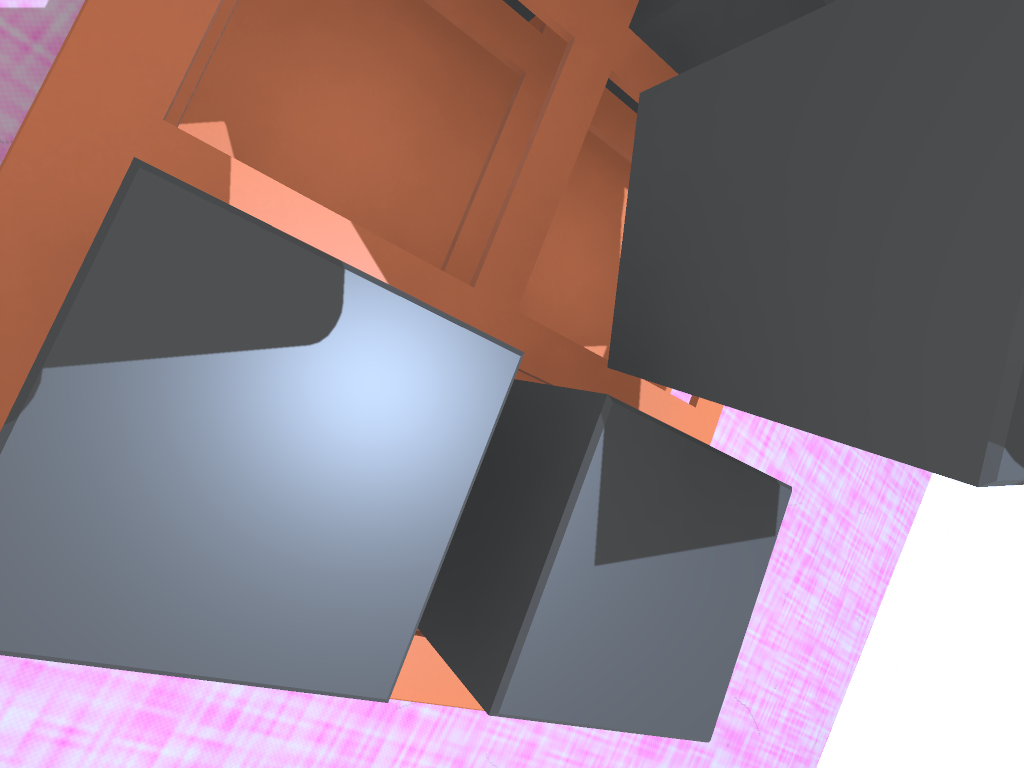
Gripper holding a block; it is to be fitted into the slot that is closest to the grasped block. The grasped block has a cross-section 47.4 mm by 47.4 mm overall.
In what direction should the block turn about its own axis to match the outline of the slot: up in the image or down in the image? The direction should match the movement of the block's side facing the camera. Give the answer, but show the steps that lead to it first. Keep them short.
Across its leading end, its midline runs from (710, 367) to (745, 124)
Matched to the slot, that would run from (676, 357) to (778, 140)
So it's rolled about 21° down in the image
=> Up

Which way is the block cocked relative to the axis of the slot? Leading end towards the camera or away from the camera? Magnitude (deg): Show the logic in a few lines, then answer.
Leading end at (727, 249)
30 mm back along its center line: (866, 245)
If it were straight, that would be at (888, 228)
The difference has a component of 19.3 px towards the camera
At about 3.96 px/mm, that's 19.3 / 3.96 = 4.9 mm
Its tail end leans asin(4.9 / 30) = 9° that way, so its leading end points away from the camera
=> Away, 9°

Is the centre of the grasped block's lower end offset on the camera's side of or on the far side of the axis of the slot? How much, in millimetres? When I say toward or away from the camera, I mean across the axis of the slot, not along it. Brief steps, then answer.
Leading end at (727, 249), slot at (656, 251)
Gap along the axis ≈ 18.0 mm
Pushed straight in, it lands at (661, 258)
Its miss has a component of 3.6 px away from the camera
Scale that way ≈ 3.47 px/mm
Offset = 3.6 / 3.47 = 1.0 mm
=> Far side, 1.0 mm

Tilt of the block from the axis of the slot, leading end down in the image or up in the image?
Up

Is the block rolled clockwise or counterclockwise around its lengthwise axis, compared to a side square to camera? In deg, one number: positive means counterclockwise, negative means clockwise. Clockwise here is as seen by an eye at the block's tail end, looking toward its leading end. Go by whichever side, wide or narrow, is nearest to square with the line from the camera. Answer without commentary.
-7

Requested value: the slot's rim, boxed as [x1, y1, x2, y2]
[516, 69, 766, 407]

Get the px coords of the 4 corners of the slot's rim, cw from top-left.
(611, 69), (766, 204), (695, 407), (516, 310)

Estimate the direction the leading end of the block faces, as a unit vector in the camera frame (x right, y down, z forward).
[-0.35, -0.19, 0.92]

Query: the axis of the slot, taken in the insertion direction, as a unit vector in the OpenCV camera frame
[-0.49, -0.09, 0.87]
